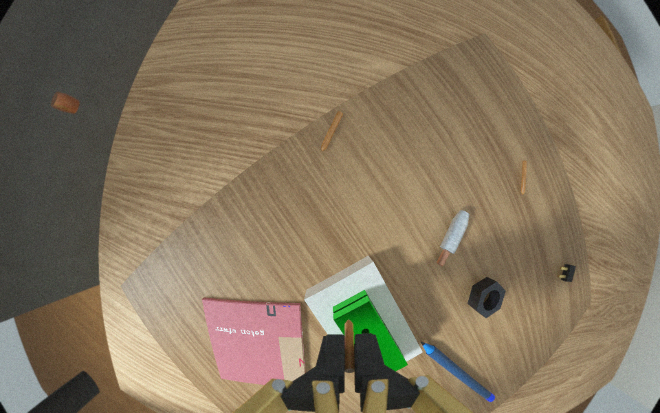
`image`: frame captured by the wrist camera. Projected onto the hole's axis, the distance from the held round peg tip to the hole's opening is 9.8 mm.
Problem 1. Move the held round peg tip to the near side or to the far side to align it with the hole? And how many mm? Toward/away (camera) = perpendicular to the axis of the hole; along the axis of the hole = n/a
15 mm to the far side
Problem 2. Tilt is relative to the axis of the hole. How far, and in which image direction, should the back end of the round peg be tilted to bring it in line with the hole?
8° to the right
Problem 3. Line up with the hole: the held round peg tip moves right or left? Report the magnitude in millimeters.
7 mm right
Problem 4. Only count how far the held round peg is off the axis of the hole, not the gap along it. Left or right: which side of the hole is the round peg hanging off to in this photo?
left
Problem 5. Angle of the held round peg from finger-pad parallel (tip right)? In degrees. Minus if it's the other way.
0
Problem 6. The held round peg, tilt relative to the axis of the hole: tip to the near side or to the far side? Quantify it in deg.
20° to the near side
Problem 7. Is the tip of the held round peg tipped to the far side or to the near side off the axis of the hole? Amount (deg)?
20° to the near side
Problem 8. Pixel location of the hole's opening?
[365, 332]
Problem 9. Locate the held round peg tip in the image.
[348, 320]
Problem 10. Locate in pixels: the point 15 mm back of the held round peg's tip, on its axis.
[349, 345]
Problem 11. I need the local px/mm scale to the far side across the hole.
1.5
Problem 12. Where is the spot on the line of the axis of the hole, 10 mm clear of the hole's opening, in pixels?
[368, 341]
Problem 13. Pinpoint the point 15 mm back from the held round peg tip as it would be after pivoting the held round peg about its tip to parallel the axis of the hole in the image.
[351, 337]
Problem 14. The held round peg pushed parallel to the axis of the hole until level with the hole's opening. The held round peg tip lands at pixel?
[347, 312]
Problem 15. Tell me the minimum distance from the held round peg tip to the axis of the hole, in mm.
17
